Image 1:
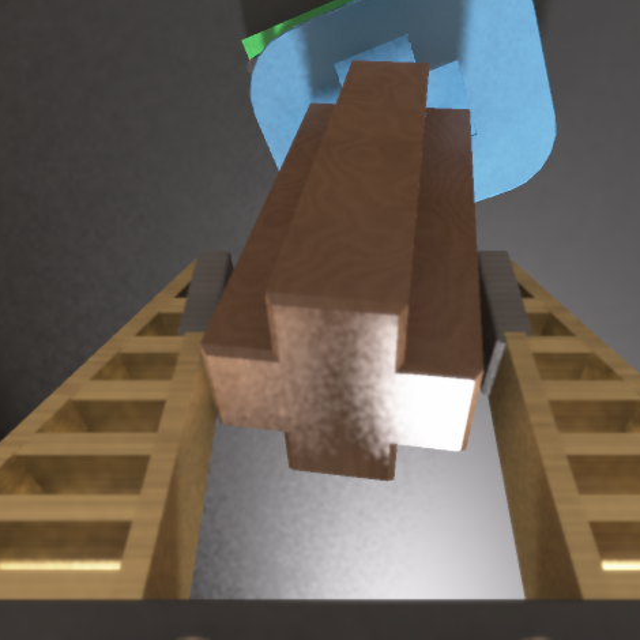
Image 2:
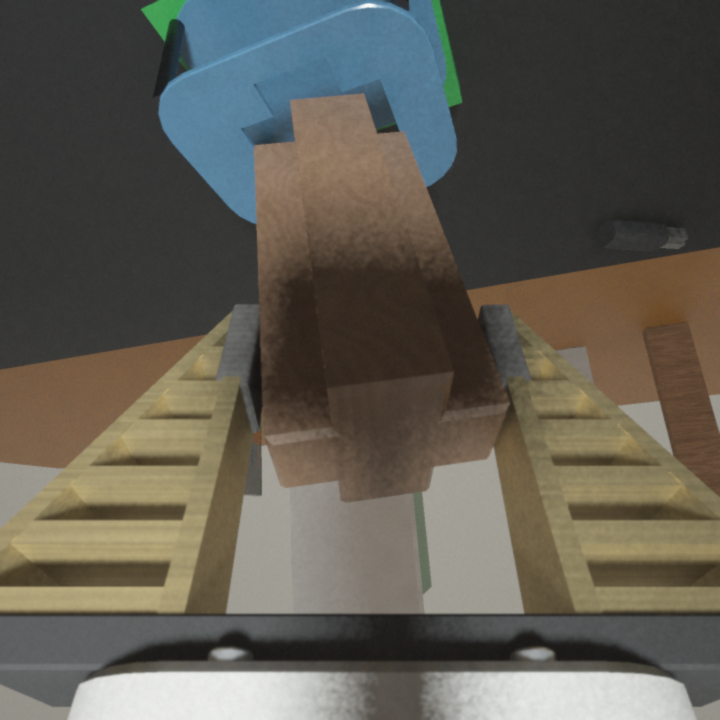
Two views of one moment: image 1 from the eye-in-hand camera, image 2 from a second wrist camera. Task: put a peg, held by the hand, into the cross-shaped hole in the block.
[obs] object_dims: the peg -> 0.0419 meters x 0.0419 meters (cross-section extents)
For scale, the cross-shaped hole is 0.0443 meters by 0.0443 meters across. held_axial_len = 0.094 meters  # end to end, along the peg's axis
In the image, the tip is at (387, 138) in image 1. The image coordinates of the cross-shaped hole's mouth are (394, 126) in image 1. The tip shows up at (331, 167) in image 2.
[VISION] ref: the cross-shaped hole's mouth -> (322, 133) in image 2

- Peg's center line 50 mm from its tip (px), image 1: (368, 243)
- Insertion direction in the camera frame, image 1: [0.02, -0.49, 0.87]
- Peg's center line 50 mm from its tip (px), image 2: (355, 285)
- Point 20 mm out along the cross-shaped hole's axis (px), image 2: (322, 183)
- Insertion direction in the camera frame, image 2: [-0.02, -0.91, 0.42]
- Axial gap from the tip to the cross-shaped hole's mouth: 14.5 mm
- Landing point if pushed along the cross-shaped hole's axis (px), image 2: (331, 132)
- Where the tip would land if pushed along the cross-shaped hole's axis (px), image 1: (385, 128)

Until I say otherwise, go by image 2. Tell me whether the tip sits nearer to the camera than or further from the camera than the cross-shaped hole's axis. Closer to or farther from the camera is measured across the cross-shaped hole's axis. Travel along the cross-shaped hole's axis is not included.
Nearer

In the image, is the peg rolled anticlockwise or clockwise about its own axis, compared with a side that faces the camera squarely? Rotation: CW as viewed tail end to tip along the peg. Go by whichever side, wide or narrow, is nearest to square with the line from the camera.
Clockwise

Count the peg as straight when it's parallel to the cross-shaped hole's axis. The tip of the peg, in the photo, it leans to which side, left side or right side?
left

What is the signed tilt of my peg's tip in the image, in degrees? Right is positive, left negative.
-6°

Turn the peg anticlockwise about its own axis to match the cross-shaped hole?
Yes

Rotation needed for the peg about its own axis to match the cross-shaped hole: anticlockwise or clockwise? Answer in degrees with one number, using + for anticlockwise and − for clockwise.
21

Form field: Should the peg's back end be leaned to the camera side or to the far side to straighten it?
The back end should be leaned 13° to the far side.

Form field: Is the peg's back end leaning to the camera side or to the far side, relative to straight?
The back end leans 13° to the camera side.

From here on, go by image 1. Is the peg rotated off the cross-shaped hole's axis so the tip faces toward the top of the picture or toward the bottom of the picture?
Up

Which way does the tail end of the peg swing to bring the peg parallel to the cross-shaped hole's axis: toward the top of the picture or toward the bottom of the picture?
Up
